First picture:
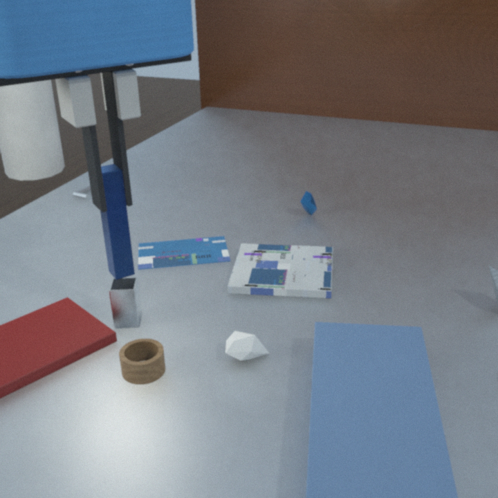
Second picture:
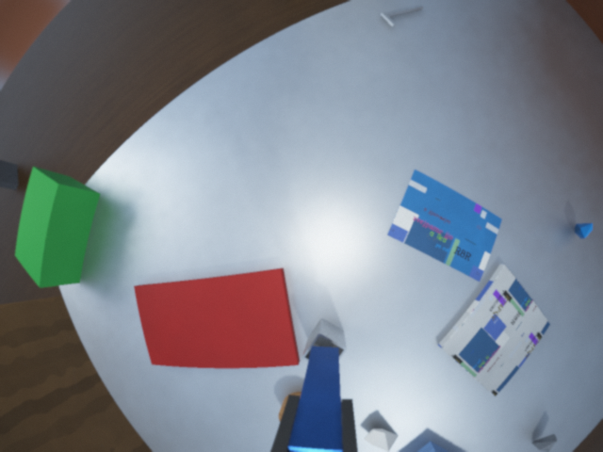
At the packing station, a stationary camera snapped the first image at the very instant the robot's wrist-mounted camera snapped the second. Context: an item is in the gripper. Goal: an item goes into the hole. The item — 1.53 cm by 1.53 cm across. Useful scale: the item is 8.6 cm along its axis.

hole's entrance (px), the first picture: (123, 283)
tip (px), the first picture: (121, 273)
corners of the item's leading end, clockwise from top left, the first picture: (110, 272), (127, 267), (133, 274), (116, 279)
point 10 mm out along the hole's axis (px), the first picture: (121, 272)
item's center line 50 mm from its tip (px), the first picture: (114, 214)
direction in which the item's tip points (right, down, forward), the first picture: [0.03, 0.89, 0.46]
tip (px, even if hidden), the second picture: (324, 358)
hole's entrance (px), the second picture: (324, 353)
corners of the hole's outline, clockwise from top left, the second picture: (320, 335), (344, 349), (328, 370), (304, 357)
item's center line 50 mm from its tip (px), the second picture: (319, 406)
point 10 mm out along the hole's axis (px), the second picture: (323, 360)
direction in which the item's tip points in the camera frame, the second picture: [0.11, 0.07, 0.99]
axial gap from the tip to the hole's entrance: 9 mm
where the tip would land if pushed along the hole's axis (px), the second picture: (324, 352)
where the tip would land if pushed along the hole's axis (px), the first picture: (123, 283)

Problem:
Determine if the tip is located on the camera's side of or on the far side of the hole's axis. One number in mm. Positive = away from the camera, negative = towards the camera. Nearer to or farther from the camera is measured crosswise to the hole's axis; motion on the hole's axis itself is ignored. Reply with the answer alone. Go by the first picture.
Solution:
1

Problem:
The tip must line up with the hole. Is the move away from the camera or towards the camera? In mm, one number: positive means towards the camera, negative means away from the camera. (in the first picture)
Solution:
1

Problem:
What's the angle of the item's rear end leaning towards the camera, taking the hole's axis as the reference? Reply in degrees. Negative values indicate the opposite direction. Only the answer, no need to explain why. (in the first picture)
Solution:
0

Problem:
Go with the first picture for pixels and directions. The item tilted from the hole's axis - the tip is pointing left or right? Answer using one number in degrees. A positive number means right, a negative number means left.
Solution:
0

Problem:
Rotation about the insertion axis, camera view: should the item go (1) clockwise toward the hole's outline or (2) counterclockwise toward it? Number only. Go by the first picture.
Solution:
1
